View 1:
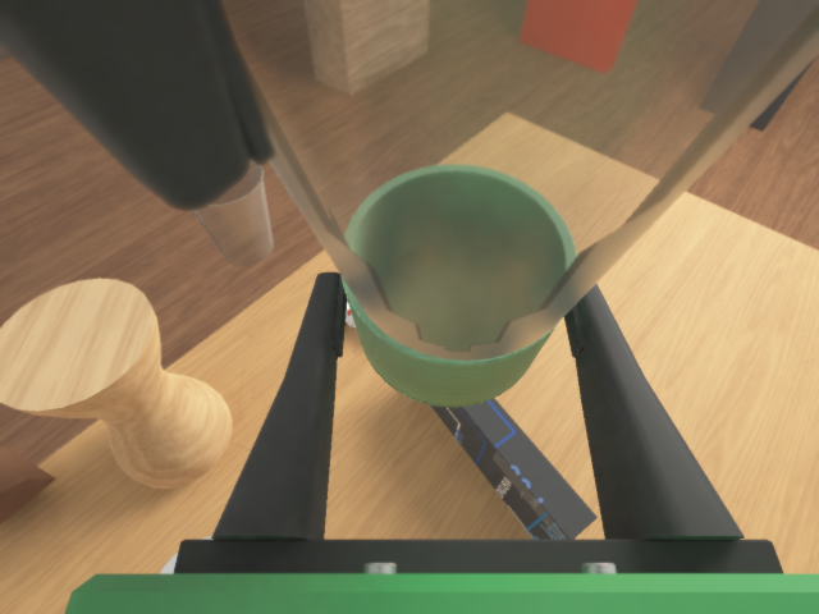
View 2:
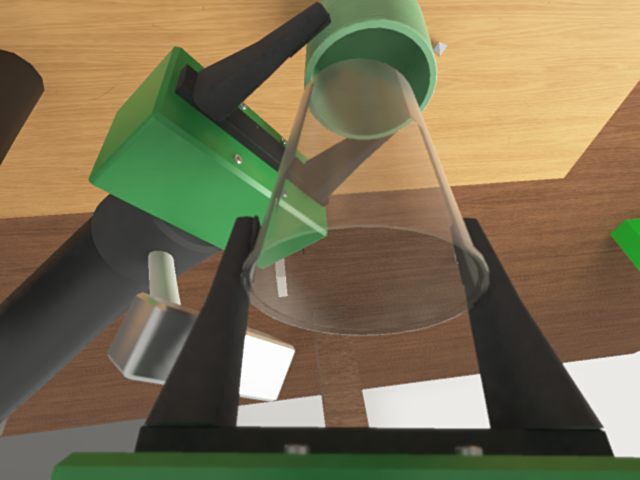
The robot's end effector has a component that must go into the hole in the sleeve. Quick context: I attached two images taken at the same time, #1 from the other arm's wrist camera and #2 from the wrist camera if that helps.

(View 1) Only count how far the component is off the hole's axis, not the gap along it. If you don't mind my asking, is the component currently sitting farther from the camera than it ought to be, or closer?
closer
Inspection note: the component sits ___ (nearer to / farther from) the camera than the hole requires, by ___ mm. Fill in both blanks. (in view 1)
Nearer to, 7.5 mm
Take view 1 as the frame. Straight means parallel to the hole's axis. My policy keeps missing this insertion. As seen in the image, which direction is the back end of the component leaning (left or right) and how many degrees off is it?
Left, 2 degrees
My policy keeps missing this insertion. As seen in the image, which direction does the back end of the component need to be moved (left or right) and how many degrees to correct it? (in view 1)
Right, 2 degrees
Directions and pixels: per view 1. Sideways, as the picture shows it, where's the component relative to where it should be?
Too far right
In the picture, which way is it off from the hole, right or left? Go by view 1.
right
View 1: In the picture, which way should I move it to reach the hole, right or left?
left
